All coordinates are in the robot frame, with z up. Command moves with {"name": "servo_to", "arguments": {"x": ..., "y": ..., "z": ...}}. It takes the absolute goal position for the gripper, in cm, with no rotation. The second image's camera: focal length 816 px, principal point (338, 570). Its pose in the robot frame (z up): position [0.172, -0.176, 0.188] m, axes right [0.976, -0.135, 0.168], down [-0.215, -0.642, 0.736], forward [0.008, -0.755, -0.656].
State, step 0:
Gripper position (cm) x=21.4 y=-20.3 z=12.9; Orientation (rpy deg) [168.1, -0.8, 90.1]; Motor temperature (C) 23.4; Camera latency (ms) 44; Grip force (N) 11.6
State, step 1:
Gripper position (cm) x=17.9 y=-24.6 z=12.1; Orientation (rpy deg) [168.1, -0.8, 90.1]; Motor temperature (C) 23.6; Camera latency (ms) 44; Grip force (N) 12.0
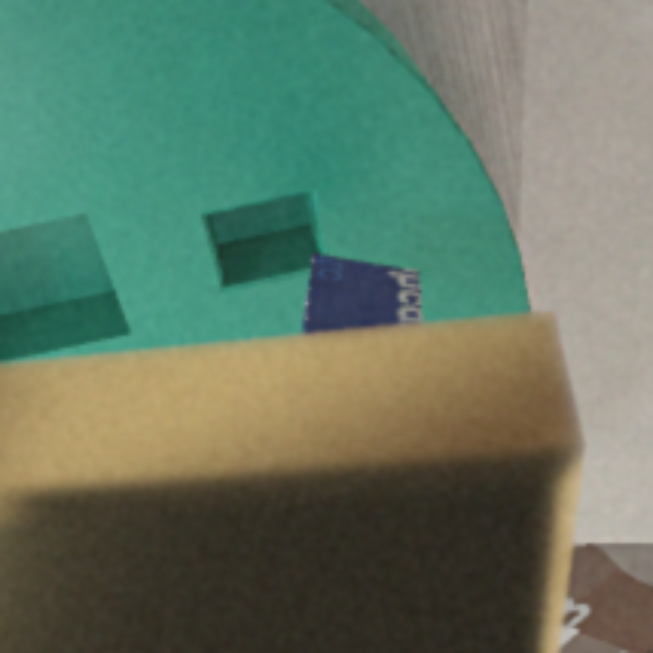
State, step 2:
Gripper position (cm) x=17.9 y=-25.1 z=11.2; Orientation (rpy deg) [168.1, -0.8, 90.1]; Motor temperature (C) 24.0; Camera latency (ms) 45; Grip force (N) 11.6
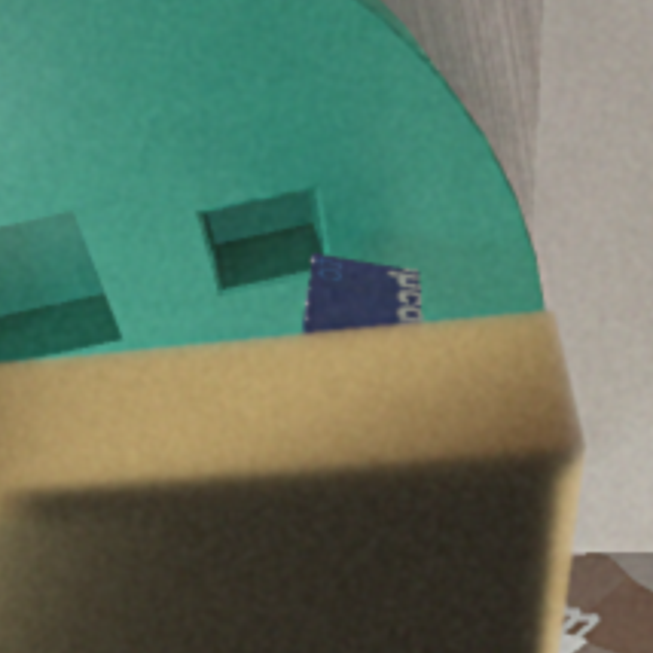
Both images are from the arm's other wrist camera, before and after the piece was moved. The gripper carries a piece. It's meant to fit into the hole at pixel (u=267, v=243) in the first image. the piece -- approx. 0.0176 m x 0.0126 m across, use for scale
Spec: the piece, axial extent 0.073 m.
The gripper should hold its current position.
{"name": "servo_to", "arguments": {"x": 17.9, "y": -25.1, "z": 11.2}}
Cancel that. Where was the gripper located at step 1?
x=17.9 y=-24.6 z=12.1
